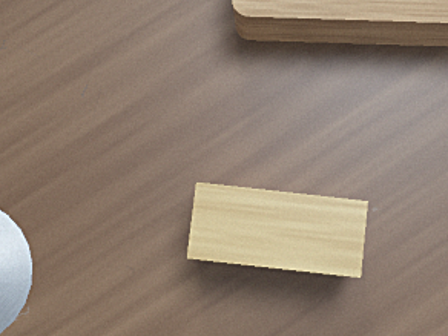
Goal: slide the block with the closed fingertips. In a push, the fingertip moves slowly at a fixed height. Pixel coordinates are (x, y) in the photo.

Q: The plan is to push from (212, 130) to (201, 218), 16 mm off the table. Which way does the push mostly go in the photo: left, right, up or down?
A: down

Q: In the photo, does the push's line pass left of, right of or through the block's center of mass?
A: Left of it

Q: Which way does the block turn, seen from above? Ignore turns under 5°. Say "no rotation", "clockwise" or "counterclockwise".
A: counterclockwise
